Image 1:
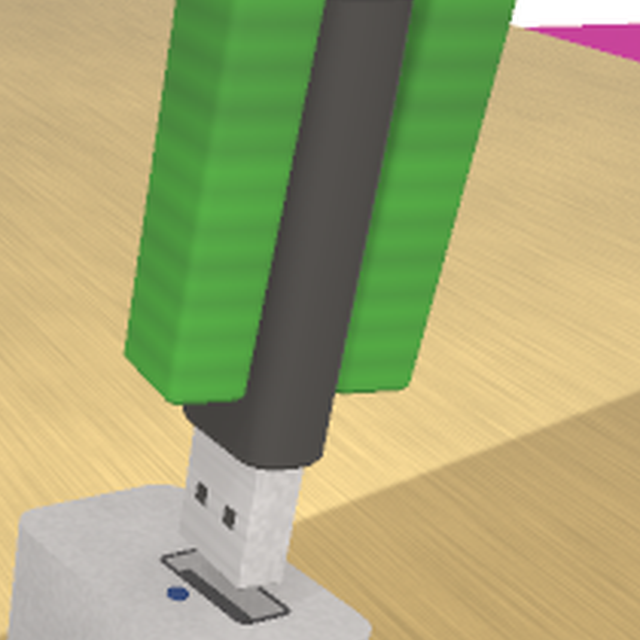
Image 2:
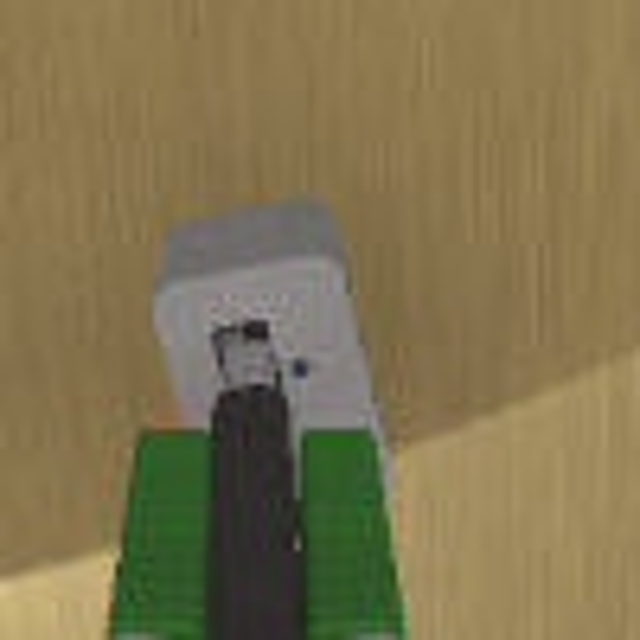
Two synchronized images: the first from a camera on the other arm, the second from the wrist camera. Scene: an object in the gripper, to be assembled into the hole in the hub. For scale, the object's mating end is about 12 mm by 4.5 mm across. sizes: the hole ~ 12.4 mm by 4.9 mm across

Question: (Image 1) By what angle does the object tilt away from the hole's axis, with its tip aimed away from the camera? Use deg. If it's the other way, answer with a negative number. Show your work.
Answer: If it were straight, the object would be seen about 62° from end-on
It's seen about 64° from end-on
Its tail end leans 64 - 62 = 2° further from the camera, so its tip points nearer to the camera
Answer: -2
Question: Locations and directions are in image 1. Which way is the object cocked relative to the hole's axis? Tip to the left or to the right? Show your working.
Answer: Tip at (227, 558)
30 mm back along its center line: (284, 227)
If it were straight, that would be at (295, 232)
The difference has a component of 11.9 px to the left
At about 12.75 px/mm, that's 11.9 / 12.75 = 0.9 mm
Its tail end leans asin(0.9 / 30) = 2° that way, so its tip points to the right
Answer: Right
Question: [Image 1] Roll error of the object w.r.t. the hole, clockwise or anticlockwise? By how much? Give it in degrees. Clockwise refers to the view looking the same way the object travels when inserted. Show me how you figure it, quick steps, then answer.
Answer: Across its tip, its midline runs from (206, 561) to (249, 555)
Matched to the hole, that would run from (208, 563) to (247, 554)
So it's rolled about 9° clockwise
Answer: 9° clockwise
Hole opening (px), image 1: (223, 584)
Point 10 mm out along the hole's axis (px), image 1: (243, 489)
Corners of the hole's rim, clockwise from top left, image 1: (164, 559), (205, 549), (286, 611), (242, 622)
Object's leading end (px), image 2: (253, 388)
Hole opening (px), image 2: (252, 377)
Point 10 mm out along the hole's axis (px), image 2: (252, 421)
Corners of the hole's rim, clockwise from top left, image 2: (216, 332), (261, 323), (286, 420), (242, 429)
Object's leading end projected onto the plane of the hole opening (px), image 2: (253, 377)
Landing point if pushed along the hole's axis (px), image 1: (222, 584)
